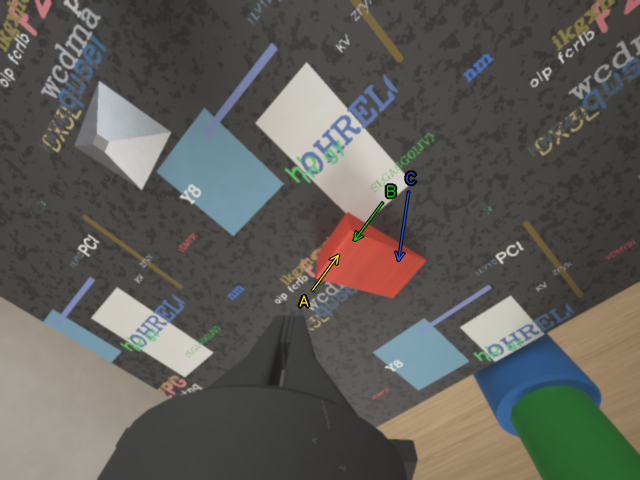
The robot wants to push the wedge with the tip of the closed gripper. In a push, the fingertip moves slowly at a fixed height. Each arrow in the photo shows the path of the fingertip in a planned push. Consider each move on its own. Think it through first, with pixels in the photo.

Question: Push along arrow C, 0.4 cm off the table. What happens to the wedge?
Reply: Center of mass: (362, 257)
Path: (408, 191) to (398, 260)
Looking along the push, its line passes 2.9 cm left of the center of mass.
Pushing on the left turns it clockwise.
Answer: It slides, and turns clockwise by about 30° (seen from above).

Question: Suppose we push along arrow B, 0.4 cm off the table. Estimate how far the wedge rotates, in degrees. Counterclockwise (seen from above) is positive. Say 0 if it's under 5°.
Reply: Center of mass: (362, 257)
Path: (382, 202) to (354, 240)
Looking along the push, its line passes 1.0 cm right of the center of mass.
Pushing on the right turns it counterclockwise.
Answer: 34
